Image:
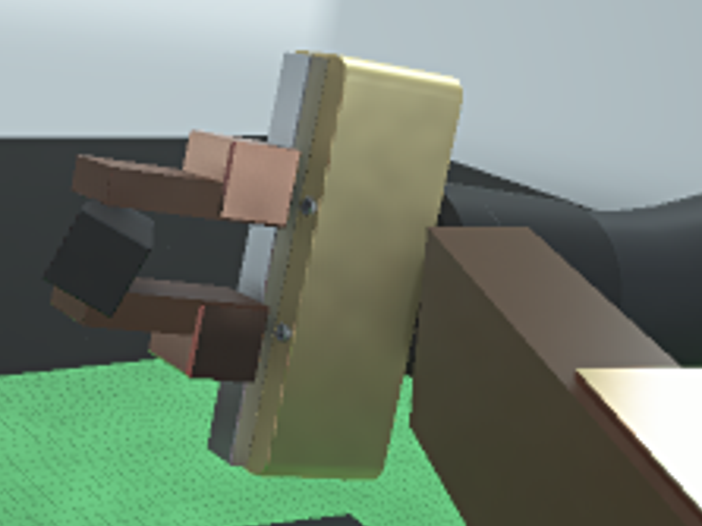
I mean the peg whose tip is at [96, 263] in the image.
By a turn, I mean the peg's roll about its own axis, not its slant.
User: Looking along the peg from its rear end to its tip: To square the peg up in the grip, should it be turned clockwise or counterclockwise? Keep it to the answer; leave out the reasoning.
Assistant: clockwise
